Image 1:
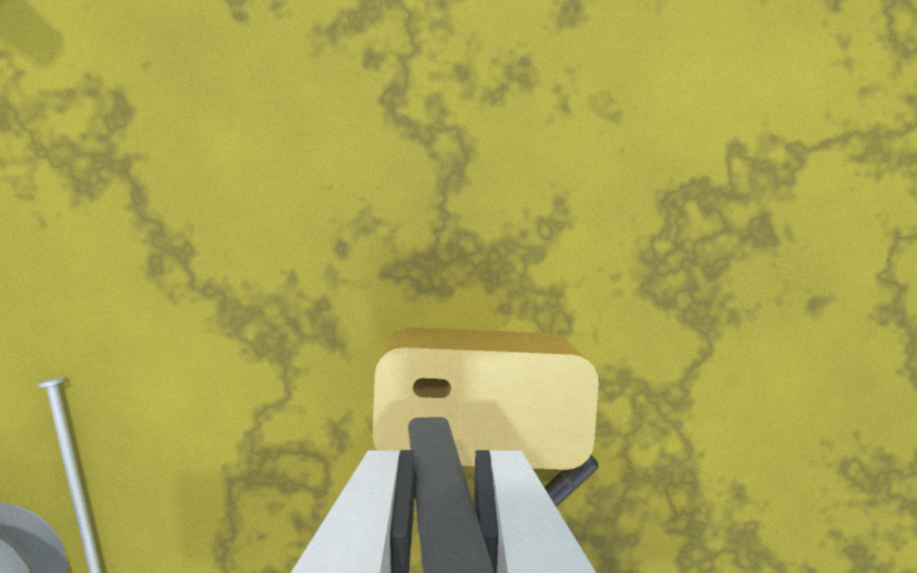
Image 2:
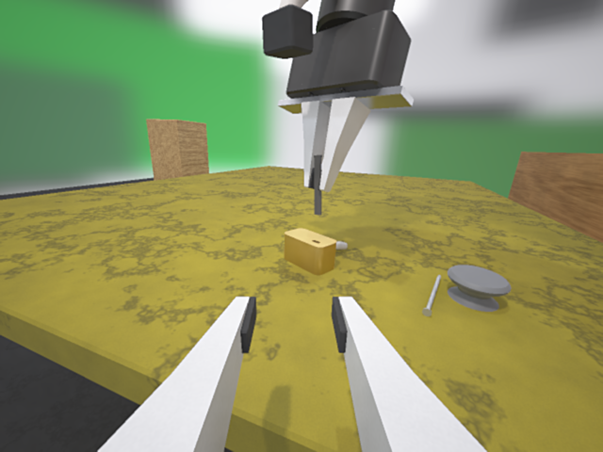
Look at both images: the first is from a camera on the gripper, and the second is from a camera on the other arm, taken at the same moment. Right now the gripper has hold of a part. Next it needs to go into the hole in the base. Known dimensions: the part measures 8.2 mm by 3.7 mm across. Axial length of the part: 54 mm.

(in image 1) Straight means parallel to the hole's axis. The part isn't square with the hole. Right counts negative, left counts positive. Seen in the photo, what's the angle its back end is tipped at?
-6°
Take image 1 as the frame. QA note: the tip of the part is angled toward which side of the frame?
Left
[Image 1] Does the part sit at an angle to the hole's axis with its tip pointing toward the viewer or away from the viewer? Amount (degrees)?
Toward, 1 deg
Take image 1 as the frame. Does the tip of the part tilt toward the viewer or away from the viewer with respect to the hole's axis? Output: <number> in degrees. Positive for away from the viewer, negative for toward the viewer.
-1
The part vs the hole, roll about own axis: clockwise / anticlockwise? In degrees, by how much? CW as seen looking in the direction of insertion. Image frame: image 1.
Anticlockwise, 2 deg
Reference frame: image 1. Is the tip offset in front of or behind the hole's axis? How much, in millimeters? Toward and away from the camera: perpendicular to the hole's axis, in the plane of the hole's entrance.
Behind, 0.2 mm
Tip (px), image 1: (428, 426)
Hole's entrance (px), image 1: (432, 388)
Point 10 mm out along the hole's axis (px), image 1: (430, 399)
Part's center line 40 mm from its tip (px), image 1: (449, 529)
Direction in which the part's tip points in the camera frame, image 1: [-0.12, -0.11, 0.99]
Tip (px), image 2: (317, 214)
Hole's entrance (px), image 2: (316, 241)
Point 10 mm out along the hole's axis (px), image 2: (316, 232)
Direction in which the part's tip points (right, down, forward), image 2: [0.02, 0.97, 0.23]
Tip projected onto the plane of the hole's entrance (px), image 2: (316, 241)
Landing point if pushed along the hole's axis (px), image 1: (431, 389)
